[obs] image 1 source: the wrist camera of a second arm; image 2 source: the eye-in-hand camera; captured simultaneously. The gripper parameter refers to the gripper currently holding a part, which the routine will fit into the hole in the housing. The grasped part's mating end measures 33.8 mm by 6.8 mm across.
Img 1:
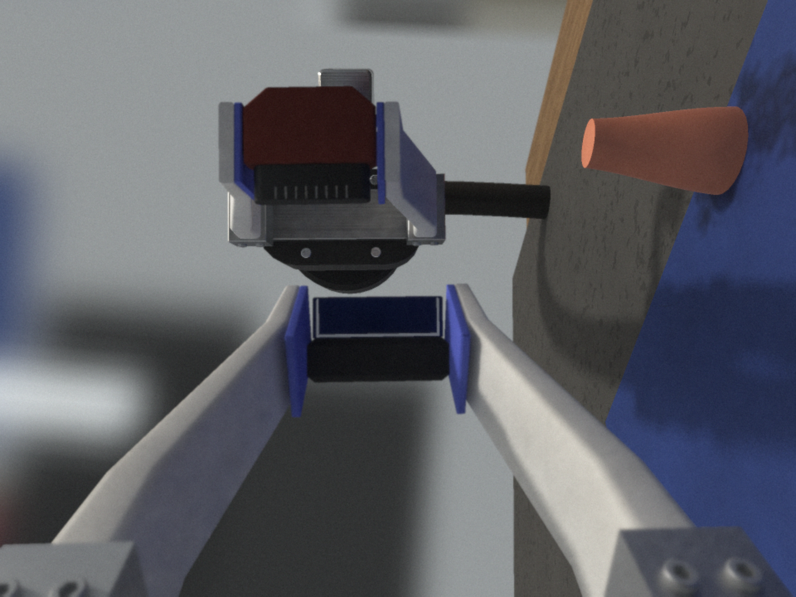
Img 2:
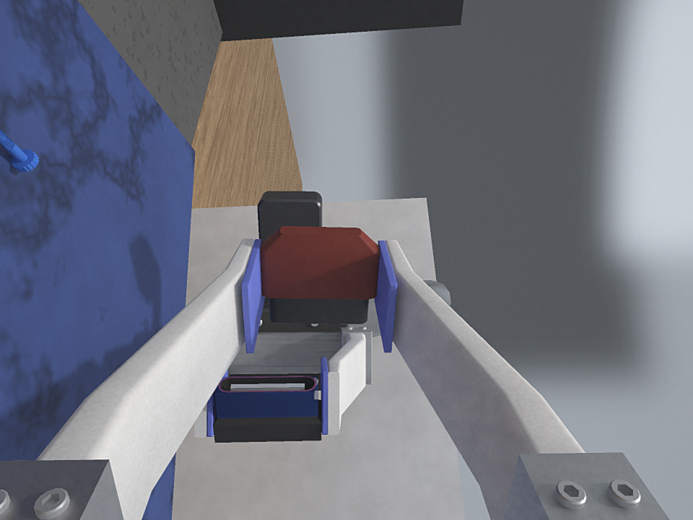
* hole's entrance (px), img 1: (377, 297)
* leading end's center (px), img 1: (312, 202)
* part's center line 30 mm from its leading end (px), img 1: (310, 100)
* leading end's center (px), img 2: (318, 318)
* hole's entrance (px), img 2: (267, 384)
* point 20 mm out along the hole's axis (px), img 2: (265, 338)
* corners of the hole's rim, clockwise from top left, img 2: (222, 378), (314, 376), (314, 390), (219, 391)
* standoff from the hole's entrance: 28.0 mm
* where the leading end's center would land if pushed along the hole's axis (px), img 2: (318, 382)
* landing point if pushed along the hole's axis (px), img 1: (313, 297)

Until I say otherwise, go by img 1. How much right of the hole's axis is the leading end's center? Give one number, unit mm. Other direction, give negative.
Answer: -18.6

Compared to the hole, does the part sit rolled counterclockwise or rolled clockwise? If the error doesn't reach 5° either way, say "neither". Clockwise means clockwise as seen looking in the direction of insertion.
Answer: neither

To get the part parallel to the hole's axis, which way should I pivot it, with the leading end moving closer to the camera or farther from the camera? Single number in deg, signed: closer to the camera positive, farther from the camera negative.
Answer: 1

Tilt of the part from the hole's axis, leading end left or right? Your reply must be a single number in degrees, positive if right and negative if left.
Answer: 1

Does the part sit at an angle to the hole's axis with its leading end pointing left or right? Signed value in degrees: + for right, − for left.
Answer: 1

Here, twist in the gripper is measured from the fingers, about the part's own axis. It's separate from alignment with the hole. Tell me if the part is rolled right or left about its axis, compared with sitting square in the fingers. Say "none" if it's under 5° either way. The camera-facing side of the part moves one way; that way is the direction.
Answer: none
